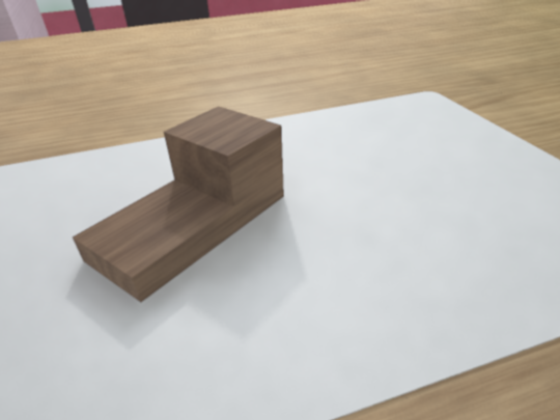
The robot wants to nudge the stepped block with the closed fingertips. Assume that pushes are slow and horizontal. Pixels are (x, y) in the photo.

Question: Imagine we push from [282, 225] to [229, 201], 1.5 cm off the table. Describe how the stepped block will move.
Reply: It slides along with almost no turn.
